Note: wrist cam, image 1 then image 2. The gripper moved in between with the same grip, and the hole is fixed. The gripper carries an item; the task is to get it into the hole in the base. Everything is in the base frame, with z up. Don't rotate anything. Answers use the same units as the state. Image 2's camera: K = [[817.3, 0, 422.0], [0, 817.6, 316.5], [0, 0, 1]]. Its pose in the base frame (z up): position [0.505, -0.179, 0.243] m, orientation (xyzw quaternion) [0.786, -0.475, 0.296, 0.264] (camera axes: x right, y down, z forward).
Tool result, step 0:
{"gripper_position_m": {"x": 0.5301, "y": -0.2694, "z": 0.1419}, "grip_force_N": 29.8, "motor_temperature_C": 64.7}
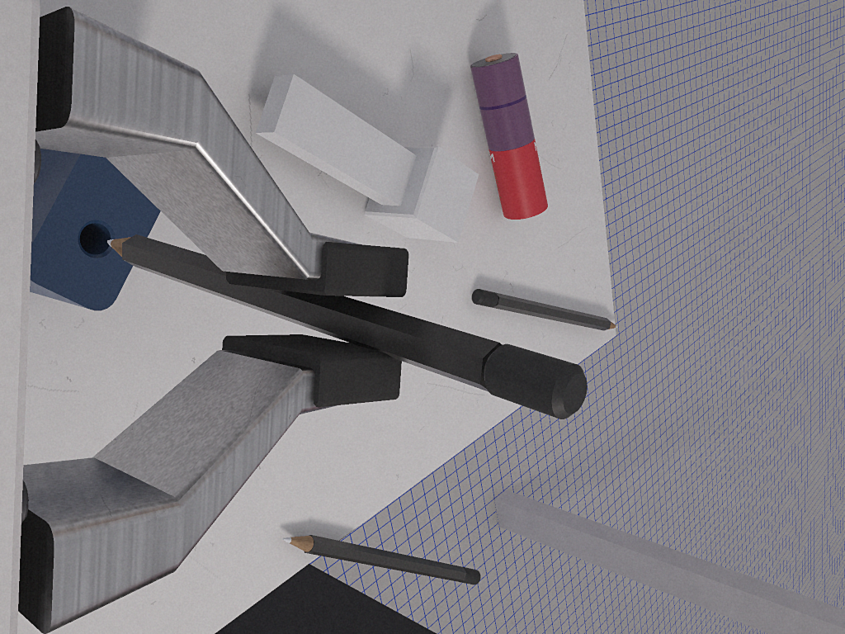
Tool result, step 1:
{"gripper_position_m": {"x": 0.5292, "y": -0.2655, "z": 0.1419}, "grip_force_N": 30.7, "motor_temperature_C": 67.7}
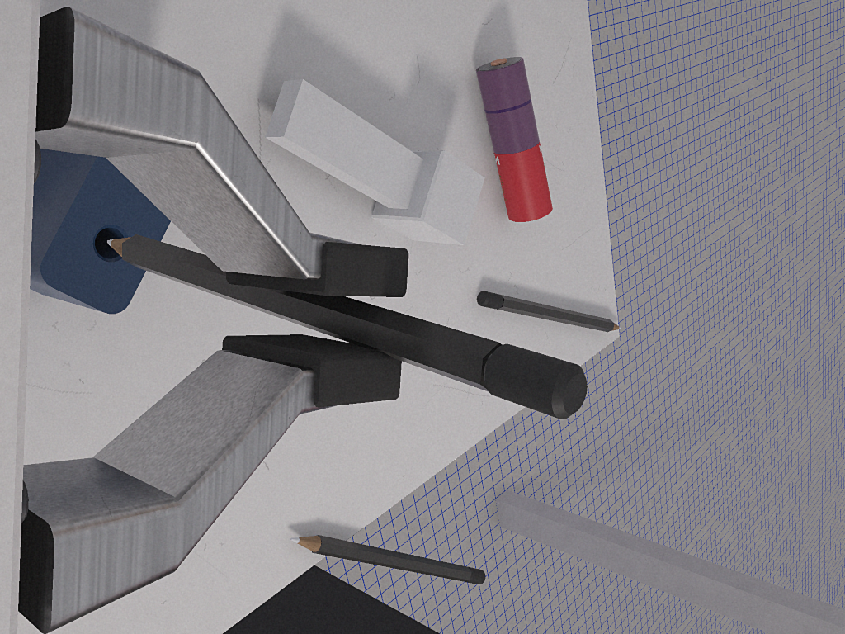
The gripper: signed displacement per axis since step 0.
{"x": -0.0009, "y": 0.0039, "z": 0.0000}

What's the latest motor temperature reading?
67.7 C

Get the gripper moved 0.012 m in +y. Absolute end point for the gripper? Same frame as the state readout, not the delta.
{"x": 0.5292, "y": -0.2535, "z": 0.1419}
